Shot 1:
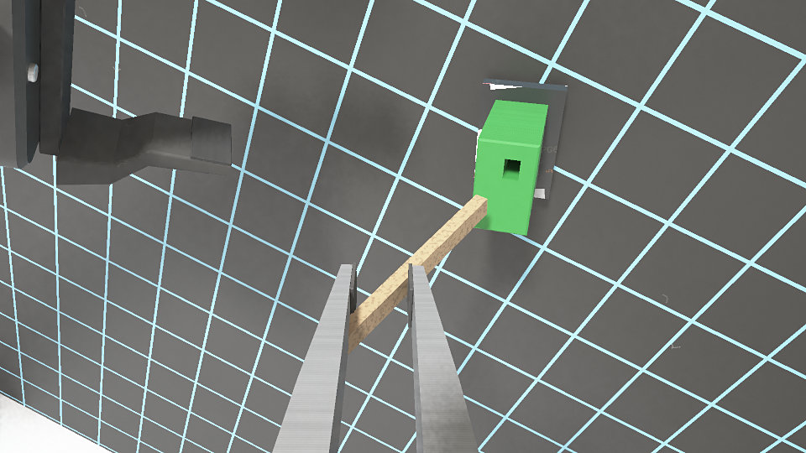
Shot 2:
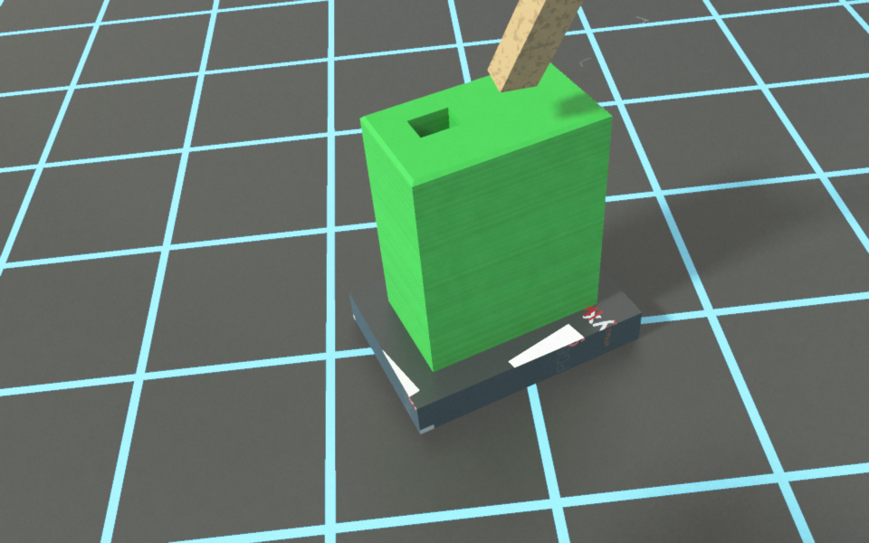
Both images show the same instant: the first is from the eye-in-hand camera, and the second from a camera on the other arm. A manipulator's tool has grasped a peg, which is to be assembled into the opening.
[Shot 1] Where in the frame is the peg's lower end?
[481, 204]
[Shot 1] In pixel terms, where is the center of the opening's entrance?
[511, 169]
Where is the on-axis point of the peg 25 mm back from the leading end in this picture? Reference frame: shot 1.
[443, 241]
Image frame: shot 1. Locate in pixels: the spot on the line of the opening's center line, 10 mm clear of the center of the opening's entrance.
[508, 181]
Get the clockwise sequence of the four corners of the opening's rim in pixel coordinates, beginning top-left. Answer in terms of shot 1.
[504, 158], [520, 160], [518, 180], [502, 178]
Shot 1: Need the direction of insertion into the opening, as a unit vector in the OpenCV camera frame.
[0.28, -0.49, 0.82]
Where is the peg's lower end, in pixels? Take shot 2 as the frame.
[512, 78]
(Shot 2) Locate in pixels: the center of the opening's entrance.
[434, 122]
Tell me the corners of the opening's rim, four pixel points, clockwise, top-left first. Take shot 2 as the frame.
[406, 121], [448, 107], [463, 123], [420, 138]
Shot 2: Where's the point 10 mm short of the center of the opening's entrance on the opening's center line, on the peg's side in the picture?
[430, 73]
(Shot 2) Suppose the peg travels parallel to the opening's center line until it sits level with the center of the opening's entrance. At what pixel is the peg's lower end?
[513, 128]
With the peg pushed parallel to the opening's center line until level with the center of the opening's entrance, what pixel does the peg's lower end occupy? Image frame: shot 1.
[485, 192]
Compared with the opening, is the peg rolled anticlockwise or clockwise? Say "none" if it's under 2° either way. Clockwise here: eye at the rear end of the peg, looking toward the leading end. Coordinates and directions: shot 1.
none
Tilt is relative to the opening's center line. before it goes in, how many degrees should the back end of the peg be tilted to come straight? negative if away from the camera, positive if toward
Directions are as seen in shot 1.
+15°
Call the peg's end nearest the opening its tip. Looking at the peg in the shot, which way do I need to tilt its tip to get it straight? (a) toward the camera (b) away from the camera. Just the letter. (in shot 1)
b
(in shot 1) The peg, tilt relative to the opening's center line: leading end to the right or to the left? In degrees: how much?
20° right
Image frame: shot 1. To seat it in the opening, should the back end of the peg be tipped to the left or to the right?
right
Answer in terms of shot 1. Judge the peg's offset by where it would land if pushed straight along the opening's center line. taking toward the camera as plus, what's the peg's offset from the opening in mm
-12.4 mm
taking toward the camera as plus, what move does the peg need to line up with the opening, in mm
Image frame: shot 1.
+12.4 mm
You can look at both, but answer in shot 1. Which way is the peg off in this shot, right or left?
It's off to the left.
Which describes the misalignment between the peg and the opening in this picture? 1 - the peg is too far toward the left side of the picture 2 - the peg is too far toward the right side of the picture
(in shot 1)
1
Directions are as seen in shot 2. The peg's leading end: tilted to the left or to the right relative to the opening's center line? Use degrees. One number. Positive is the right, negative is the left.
-19
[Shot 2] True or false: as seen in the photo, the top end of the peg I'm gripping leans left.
False
